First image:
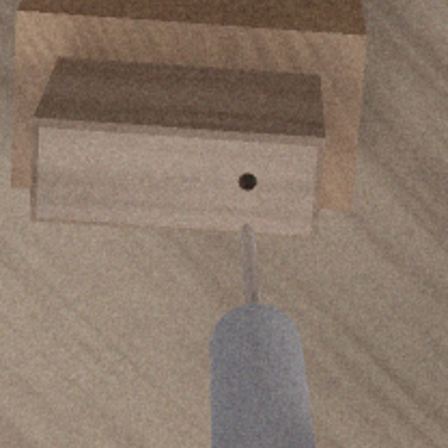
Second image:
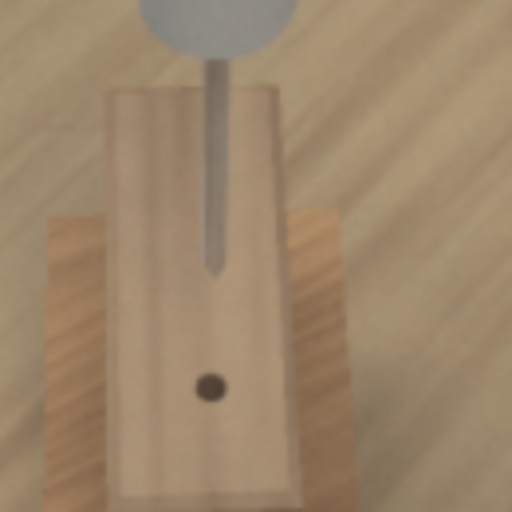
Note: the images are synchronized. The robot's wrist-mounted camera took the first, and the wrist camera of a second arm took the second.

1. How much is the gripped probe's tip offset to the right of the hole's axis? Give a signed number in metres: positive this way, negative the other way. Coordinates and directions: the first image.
0.0000
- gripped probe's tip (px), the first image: (246, 223)
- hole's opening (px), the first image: (247, 182)
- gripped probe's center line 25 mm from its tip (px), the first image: (251, 298)
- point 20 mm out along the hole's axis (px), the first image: (245, 232)
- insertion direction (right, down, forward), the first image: [0.00, -0.32, 0.95]
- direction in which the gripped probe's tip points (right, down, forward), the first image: [-0.04, -0.32, 0.95]
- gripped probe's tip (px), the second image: (215, 277)
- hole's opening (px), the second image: (211, 387)
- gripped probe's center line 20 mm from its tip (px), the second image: (216, 142)
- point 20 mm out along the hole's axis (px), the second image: (210, 261)
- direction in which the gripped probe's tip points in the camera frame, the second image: [-0.05, 0.56, 0.83]
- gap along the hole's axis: 0.0176 m
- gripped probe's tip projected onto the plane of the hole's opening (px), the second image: (215, 387)
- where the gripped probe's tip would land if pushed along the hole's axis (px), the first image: (247, 179)

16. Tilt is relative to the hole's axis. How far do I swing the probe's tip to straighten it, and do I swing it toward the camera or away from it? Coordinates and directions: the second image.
2.4°, toward the camera

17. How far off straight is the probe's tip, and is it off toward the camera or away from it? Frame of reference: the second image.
2.4°, away from the camera
